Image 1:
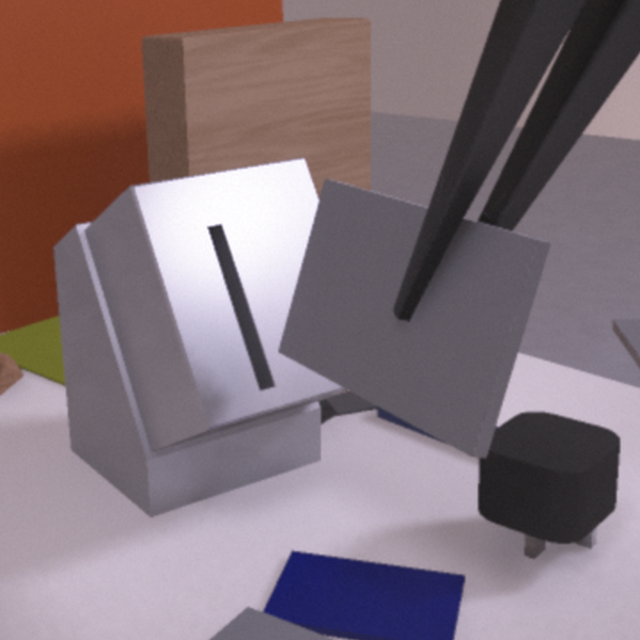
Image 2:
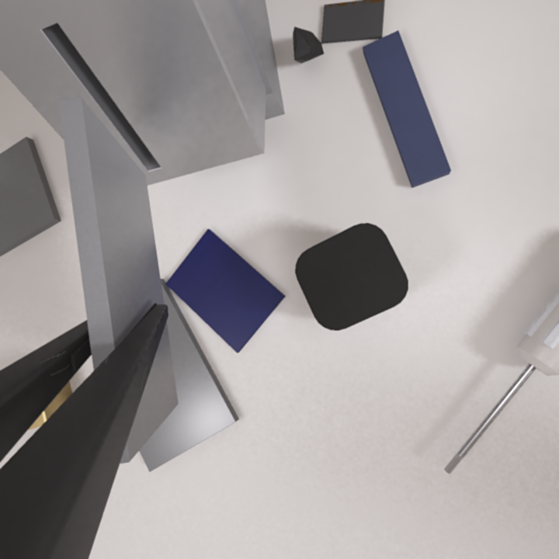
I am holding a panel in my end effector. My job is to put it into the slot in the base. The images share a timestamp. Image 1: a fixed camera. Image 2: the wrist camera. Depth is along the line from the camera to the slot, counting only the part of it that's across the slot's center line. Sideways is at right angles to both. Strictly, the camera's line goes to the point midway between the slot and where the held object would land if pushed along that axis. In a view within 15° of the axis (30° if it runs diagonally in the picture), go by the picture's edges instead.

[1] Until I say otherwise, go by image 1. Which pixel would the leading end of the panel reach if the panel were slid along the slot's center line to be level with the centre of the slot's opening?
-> (264, 291)
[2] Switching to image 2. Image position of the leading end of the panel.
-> (112, 145)
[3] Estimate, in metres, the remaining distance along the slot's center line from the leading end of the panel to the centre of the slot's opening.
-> 0.0313 m
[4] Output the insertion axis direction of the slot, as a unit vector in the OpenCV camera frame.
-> [-0.01, -0.82, 0.57]
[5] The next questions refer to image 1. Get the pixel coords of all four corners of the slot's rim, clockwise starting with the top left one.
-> (206, 226), (222, 223), (275, 386), (260, 390)
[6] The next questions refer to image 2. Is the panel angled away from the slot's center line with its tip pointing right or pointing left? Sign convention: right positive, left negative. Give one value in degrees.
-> -24
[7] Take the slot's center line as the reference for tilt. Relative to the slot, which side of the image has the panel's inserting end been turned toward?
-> Left
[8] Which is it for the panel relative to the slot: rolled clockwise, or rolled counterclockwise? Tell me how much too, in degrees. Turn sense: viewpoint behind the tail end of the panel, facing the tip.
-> 19 degrees clockwise
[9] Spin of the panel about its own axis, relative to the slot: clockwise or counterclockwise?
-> clockwise
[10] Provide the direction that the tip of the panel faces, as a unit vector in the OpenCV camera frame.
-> [-0.16, -0.99, 0.06]
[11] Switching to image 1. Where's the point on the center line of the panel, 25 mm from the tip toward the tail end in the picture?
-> (352, 285)
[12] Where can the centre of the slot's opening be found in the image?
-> (240, 305)
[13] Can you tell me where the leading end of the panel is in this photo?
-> (307, 267)
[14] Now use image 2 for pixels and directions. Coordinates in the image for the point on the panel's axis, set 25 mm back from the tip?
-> (121, 217)
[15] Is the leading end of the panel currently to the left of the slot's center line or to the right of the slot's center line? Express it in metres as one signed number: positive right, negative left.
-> 0.0048
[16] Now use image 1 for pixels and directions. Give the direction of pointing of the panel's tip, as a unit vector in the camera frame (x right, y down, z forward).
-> [-0.50, -0.25, 0.83]
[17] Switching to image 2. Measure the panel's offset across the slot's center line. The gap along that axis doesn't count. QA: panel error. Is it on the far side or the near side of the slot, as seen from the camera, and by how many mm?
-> Near side, 11.0 mm
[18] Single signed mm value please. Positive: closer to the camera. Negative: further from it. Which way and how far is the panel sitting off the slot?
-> 11.0
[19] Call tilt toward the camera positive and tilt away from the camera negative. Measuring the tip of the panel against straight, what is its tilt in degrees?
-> +22°
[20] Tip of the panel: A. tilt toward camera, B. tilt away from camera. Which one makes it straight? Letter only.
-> B
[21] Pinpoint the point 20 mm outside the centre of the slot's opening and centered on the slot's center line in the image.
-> (97, 141)
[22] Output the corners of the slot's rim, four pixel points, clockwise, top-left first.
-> (41, 29), (57, 23), (160, 167), (148, 171)
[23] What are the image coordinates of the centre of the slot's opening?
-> (109, 109)
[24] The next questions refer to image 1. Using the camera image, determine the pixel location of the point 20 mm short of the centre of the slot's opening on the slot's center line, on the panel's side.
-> (266, 290)
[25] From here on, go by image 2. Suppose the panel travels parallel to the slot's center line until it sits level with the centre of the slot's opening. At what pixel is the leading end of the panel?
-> (130, 93)
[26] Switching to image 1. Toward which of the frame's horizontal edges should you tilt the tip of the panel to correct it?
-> Toward the bottom edge
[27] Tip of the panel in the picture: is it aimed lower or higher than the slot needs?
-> higher
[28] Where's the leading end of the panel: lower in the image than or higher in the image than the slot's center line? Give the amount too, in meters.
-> 0.0001 m higher
